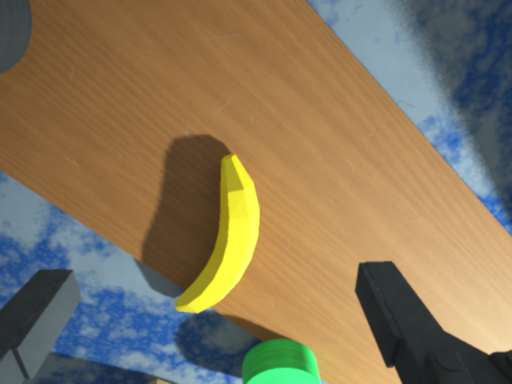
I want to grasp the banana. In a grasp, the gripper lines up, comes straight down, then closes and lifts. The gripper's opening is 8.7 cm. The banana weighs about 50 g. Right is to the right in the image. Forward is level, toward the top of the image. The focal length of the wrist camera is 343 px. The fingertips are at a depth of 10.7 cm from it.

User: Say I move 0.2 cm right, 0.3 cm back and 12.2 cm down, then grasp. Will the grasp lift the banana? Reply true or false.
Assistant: false

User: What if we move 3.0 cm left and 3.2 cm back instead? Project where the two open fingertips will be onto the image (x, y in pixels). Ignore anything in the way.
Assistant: (12, 358) and (261, 350)
